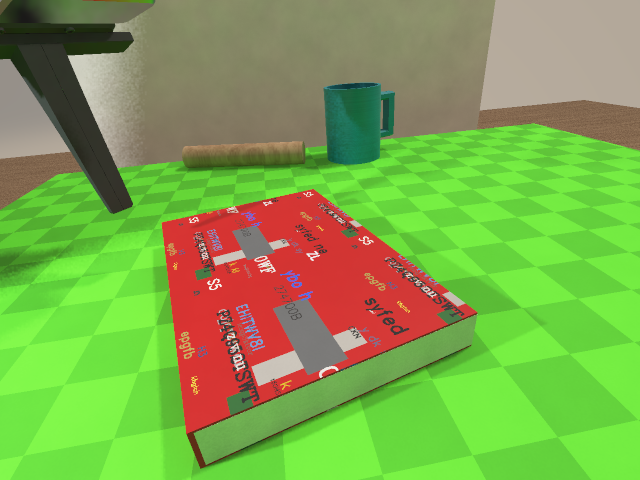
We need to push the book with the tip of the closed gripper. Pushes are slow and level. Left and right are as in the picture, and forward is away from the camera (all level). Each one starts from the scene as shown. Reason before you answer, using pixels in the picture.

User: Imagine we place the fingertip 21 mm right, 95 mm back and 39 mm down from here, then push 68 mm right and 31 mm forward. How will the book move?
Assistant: Center of mass: (280, 269)
Path: (94, 368) to (251, 316)
Looking along the push, its line passes 28 mm right of the center of mass.
Pushing on the right turns it counterclockwise.
Answer: It slides, and turns counterclockwise by about 15° (seen from above).

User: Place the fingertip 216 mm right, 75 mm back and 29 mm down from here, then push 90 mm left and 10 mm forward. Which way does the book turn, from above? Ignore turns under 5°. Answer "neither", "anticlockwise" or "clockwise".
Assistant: Center of mass: (280, 269)
Path: (507, 301) to (320, 298)
Looking along the push, its line passes 34 mm left of the center of mass.
Pushing on the left turns it clockwise.
Answer: clockwise

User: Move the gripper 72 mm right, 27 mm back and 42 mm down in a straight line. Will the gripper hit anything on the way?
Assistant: Path of the gripper's tip: (122, 210) to (235, 281)
Height above the table: 45 mm to 3 mm
After 50 mm, a finger hits the book at (192, 247).
Answer: Yes.

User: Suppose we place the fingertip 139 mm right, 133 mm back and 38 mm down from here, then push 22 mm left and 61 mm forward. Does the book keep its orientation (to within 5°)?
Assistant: Center of mass: (280, 269)
Path: (359, 437) to (304, 321)
The line of the push goes through the center of mass.
That leaves almost no lever to turn it.
Answer: Yes.

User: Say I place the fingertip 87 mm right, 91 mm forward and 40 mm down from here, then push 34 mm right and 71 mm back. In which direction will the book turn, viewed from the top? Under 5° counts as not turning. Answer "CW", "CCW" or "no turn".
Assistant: Center of mass: (280, 269)
Path: (279, 204) to (315, 239)
Looking along the push, its line passes 38 mm left of the center of mass.
Pushing on the left turns it clockwise.
Answer: CW

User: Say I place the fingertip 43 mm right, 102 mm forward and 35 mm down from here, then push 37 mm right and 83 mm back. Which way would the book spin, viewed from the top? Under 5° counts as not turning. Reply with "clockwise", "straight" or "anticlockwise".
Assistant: Center of mass: (280, 269)
Path: (232, 197) to (258, 237)
The line of the push goes through the center of mass.
That leaves almost no lever to turn it.
Answer: straight
